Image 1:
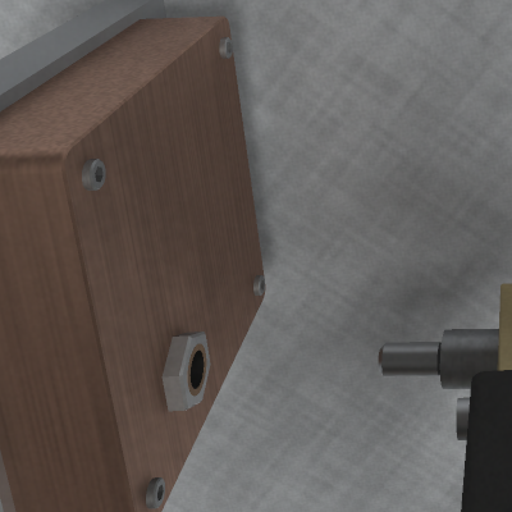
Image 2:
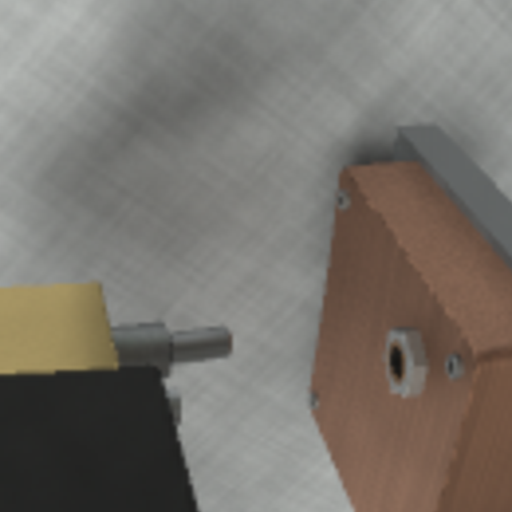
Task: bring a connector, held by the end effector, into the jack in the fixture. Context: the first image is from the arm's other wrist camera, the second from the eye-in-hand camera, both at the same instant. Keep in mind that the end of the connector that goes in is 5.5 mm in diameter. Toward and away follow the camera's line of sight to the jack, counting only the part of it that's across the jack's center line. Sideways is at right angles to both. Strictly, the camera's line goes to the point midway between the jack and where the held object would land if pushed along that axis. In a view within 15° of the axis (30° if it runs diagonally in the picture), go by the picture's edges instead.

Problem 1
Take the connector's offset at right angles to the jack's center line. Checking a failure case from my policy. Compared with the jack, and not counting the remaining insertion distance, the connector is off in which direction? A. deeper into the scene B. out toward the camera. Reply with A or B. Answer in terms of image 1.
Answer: A
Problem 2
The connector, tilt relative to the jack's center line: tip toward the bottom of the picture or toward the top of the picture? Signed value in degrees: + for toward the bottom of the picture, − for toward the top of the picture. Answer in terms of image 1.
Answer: -2.4
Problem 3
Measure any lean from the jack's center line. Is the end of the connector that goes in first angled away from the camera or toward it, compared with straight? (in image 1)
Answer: away
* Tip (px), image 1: [380, 359]
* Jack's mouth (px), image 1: [197, 369]
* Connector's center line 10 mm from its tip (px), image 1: [438, 358]
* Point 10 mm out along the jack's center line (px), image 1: [259, 366]
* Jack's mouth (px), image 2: [396, 362]
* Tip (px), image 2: [229, 341]
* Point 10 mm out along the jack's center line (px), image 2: [341, 370]
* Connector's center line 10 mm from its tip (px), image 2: [170, 349]
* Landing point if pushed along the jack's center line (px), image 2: [389, 322]
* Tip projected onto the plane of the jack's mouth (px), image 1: [212, 368]
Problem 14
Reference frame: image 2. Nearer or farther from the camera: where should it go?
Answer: nearer
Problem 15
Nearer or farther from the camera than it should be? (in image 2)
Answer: farther
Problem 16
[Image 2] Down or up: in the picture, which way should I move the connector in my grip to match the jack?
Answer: down
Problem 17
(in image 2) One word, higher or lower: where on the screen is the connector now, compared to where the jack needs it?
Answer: higher
